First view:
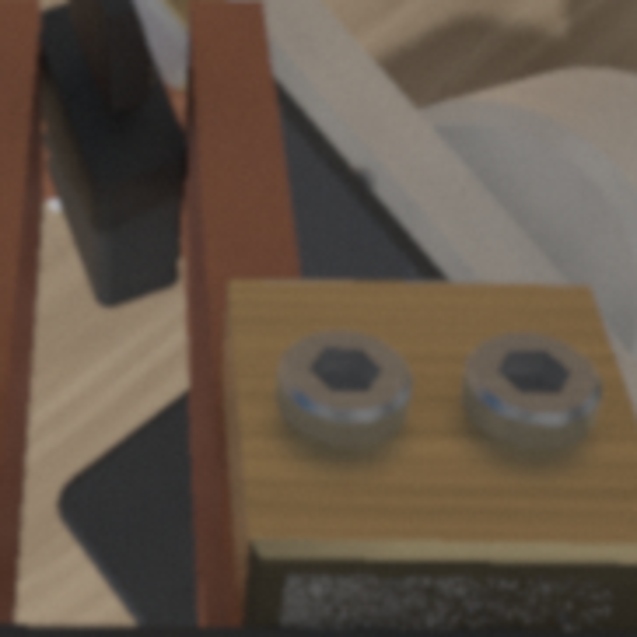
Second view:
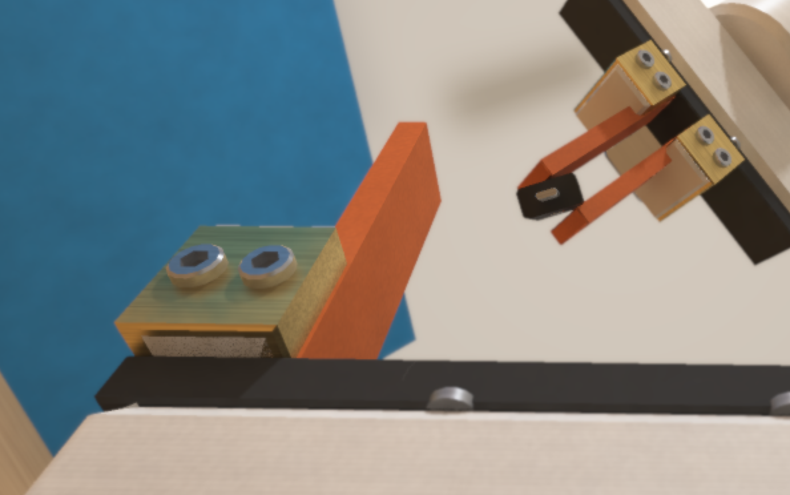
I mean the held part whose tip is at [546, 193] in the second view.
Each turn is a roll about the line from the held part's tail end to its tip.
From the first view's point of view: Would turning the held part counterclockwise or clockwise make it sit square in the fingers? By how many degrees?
20 deg clockwise
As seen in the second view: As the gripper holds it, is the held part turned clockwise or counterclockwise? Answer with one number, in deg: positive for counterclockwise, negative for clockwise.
-20
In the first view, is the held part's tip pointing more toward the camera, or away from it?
away
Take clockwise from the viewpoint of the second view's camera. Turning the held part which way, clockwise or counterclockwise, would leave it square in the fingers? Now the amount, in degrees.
20 deg counterclockwise
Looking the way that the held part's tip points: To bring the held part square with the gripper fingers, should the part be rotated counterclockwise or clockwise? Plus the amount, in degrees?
20 deg clockwise
